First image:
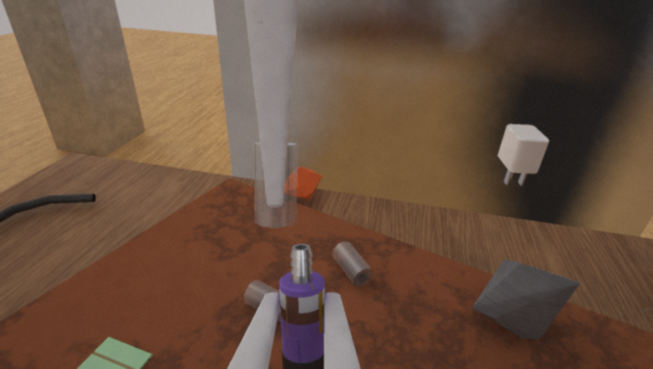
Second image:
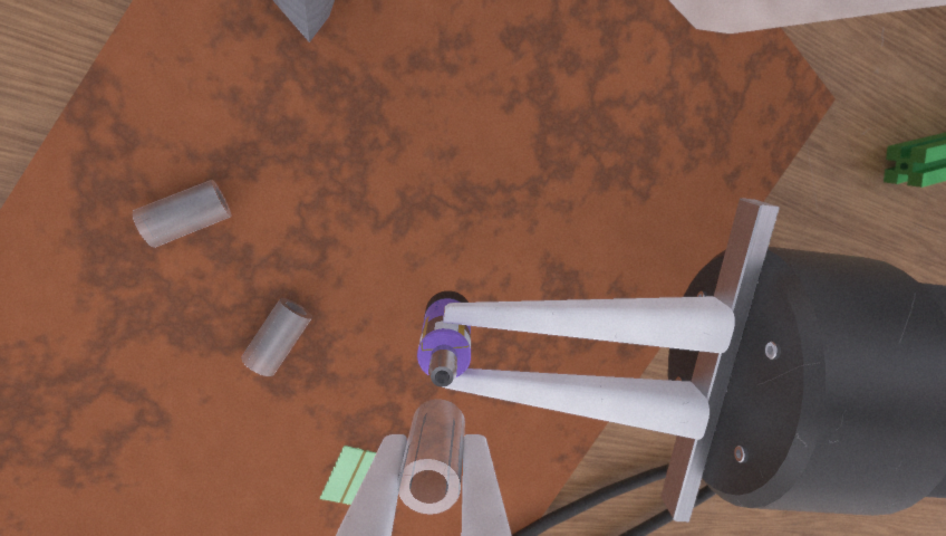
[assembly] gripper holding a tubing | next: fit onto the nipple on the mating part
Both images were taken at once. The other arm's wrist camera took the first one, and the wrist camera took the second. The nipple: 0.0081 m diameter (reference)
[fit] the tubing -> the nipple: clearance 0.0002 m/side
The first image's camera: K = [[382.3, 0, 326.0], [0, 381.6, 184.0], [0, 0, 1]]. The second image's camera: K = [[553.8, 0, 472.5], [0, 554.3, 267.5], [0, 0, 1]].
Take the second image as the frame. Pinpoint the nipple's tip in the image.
[442, 376]
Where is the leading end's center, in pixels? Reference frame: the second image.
[438, 422]
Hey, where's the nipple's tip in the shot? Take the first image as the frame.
[300, 247]
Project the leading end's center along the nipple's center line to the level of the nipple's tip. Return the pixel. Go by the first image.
[277, 248]
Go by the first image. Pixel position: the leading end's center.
[275, 222]
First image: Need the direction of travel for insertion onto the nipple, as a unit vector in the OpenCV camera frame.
[0.01, 0.97, 0.22]
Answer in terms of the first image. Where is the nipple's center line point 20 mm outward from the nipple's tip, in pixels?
[299, 191]
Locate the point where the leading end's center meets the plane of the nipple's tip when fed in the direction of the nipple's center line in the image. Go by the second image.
[440, 403]
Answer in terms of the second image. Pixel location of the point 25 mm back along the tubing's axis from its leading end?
[429, 482]
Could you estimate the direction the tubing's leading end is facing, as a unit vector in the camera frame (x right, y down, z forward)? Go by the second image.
[0.02, -0.26, 0.97]
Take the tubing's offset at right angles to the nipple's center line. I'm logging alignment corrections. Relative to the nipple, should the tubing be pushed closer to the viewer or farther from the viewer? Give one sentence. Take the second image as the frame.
It should be pushed closer to the viewer.
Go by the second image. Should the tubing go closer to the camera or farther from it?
Closer
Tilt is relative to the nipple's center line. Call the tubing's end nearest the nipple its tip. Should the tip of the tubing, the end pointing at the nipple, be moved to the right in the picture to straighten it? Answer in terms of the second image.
No
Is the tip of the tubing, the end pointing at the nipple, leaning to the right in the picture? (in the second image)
Yes
